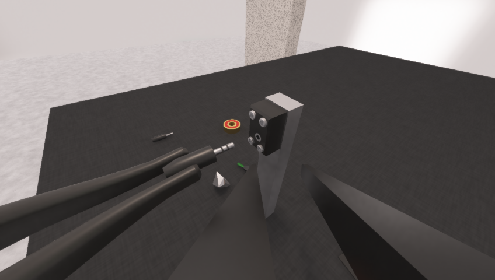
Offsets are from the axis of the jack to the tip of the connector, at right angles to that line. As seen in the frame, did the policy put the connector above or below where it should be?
Above

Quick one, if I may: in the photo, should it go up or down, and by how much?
Down, 2.4 mm

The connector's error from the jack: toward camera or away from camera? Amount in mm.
Toward camera, 16.8 mm.
